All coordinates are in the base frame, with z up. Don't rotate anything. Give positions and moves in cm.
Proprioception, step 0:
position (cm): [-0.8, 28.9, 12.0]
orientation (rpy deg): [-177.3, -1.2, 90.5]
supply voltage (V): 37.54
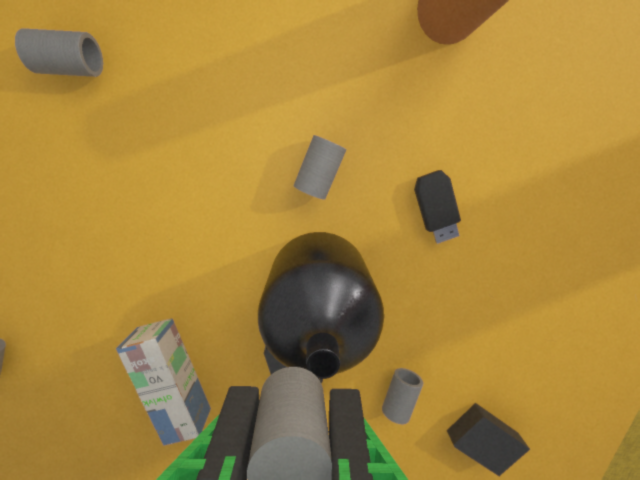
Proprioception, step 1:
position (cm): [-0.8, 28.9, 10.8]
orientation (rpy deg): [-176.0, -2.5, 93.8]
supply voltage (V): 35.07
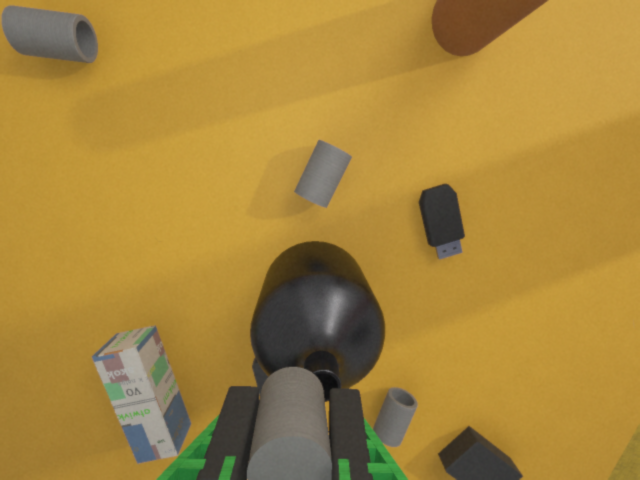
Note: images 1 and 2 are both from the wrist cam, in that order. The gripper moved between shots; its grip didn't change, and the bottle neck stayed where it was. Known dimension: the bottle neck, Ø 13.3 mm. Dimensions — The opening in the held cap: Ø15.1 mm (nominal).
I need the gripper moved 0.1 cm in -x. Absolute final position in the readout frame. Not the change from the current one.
[-0.9, 28.9, 10.8]
